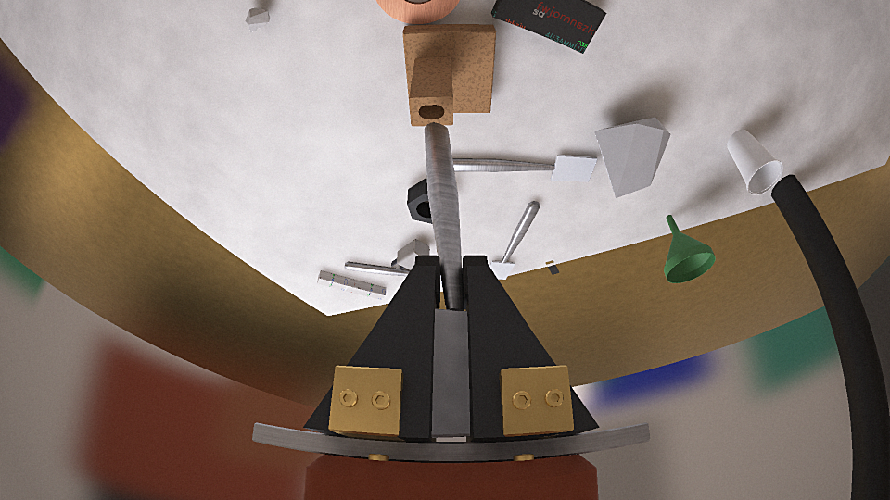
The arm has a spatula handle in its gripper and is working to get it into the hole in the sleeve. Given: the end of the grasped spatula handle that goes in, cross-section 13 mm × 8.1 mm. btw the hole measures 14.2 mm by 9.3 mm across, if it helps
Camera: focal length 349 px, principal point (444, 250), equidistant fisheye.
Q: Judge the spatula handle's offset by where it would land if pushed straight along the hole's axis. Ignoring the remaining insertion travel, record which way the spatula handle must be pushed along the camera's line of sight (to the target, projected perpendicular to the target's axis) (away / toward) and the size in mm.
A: Toward, 3 mm
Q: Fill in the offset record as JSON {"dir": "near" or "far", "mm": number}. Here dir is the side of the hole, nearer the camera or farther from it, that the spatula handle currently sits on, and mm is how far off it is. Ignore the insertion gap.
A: {"dir": "far", "mm": 3}
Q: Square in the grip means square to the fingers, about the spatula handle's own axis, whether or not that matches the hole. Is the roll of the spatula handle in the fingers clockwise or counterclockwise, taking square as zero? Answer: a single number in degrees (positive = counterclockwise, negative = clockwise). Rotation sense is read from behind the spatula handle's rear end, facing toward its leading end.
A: -19
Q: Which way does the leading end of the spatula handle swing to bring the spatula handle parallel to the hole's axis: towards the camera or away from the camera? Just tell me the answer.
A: Towards
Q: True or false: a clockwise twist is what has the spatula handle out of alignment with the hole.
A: True
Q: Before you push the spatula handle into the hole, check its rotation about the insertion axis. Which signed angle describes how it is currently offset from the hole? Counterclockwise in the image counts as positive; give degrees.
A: -19°
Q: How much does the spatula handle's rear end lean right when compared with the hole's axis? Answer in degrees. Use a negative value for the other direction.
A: 4
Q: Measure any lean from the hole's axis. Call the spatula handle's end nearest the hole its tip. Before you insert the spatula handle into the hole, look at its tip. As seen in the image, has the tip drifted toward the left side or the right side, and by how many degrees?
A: The left side, 4 degrees
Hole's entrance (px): (431, 111)
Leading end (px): (435, 126)
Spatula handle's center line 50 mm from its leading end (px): (442, 187)
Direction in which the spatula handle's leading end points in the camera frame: [-0.07, -0.78, 0.62]
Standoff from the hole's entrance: 10 mm
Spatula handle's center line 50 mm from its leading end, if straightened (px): (434, 192)
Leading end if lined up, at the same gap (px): (431, 122)
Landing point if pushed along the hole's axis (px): (436, 116)
